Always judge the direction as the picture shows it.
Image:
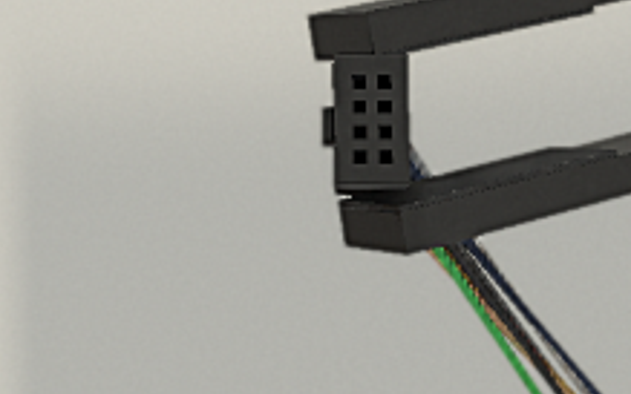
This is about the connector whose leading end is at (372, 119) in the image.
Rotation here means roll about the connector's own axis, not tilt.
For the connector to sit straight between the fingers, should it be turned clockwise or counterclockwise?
counterclockwise

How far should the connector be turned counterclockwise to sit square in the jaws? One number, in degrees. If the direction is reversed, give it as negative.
+9

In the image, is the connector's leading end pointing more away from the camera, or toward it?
toward
